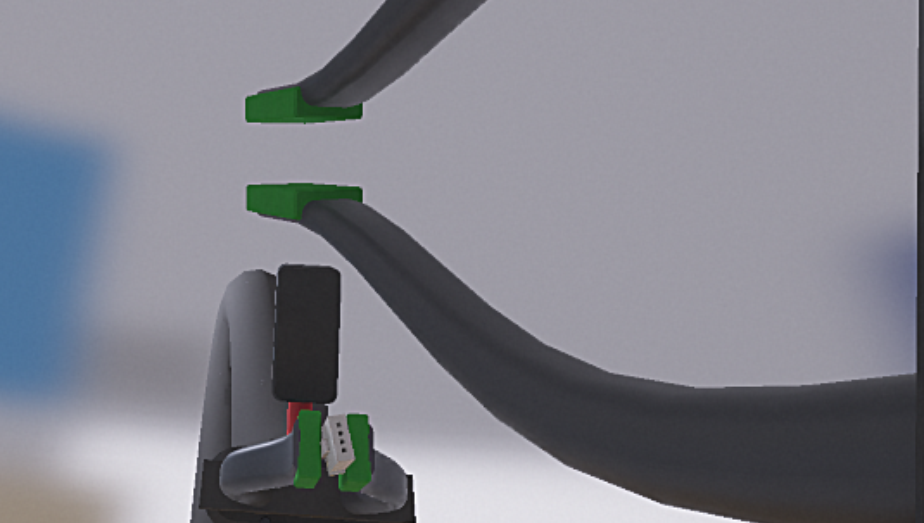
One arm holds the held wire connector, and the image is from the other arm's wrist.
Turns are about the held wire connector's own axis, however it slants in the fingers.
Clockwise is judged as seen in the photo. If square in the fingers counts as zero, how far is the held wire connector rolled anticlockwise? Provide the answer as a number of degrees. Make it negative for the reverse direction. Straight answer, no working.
13

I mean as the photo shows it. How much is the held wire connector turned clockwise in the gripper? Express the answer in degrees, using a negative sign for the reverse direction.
-13
